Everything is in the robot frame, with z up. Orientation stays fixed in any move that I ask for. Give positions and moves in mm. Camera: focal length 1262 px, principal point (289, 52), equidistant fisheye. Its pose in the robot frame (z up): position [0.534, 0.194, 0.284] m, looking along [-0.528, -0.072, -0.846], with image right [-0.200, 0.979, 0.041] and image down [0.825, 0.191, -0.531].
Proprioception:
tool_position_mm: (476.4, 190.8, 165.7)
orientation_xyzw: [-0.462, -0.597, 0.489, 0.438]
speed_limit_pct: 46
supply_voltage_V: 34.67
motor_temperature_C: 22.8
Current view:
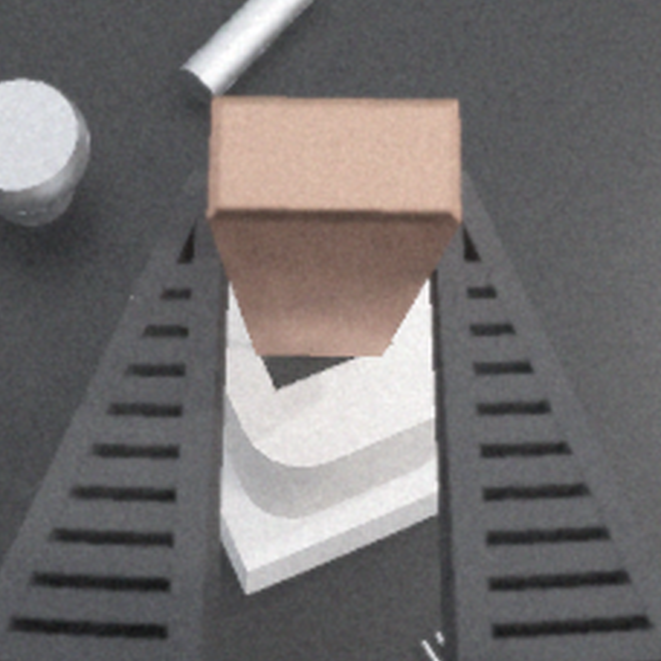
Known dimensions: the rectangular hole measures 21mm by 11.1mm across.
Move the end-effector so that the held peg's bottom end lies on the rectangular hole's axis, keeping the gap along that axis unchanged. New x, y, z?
(475.5, 191.2, 165.7)
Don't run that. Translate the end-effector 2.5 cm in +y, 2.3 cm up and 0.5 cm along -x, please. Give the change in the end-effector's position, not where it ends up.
(-5.0, 25.0, 23.0)
